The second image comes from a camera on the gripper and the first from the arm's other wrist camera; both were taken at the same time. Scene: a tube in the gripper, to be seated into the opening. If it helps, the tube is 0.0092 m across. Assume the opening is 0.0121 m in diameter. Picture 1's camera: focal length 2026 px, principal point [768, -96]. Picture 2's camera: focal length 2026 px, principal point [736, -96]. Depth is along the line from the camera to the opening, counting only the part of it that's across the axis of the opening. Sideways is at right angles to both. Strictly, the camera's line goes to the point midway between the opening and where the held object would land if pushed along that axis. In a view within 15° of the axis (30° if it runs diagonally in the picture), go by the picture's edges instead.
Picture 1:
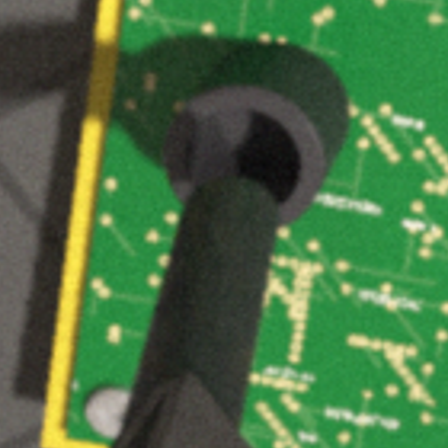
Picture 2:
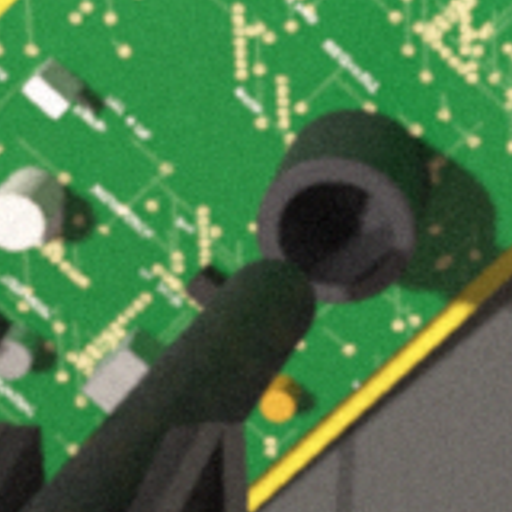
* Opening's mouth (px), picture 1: [242, 162]
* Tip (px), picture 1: [230, 219]
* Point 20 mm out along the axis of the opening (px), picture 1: [189, 246]
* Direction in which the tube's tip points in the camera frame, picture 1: [-0.12, -0.37, 0.92]
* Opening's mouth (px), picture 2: [335, 233]
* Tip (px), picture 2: [270, 304]
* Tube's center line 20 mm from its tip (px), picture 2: [212, 376]
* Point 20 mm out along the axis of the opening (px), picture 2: [298, 325]
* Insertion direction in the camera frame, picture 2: [-0.02, -0.27, 0.96]
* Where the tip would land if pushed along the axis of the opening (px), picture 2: [302, 228]
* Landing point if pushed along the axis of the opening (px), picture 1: [272, 150]

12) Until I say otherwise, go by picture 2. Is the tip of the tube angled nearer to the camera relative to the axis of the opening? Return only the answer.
No

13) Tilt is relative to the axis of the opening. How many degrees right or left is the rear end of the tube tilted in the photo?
6° left.
